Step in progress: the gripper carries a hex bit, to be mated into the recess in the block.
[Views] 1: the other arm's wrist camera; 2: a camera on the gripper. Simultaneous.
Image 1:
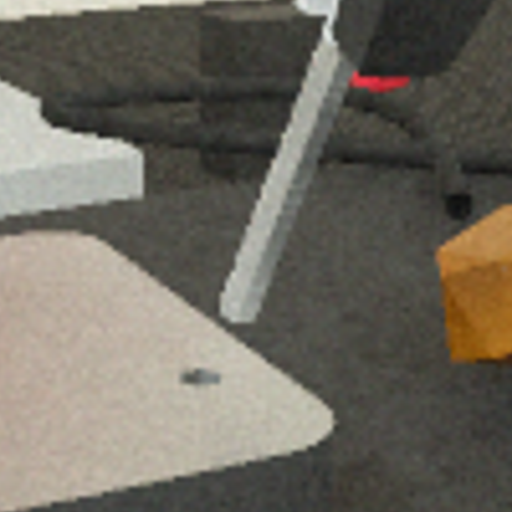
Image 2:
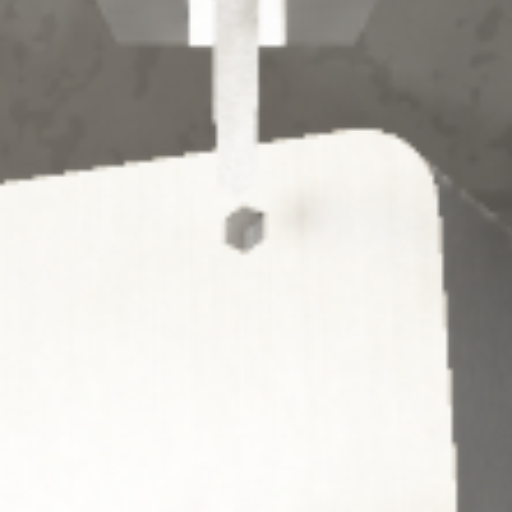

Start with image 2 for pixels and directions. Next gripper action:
Tilt the hex bit's back end 23° left and 8° down in the image, pivoting on its tip. Move the hex bit 2.3 mm left and 2.8 mm down in the image. Then guide it straight in.
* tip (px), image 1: [235, 312]
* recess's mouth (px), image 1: [200, 377]
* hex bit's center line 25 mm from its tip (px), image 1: [318, 103]
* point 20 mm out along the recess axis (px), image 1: [200, 187]
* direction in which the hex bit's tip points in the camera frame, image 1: [-0.26, 0.77, 0.58]
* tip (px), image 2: [236, 176]
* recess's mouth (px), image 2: [244, 228]
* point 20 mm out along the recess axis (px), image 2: [153, 173]
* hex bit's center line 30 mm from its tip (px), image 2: [236, 22]
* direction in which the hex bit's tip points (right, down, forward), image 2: [0.01, 0.48, 0.88]
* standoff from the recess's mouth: 7.4 mm
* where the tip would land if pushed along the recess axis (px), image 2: [267, 197]
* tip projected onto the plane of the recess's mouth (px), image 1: [235, 381]
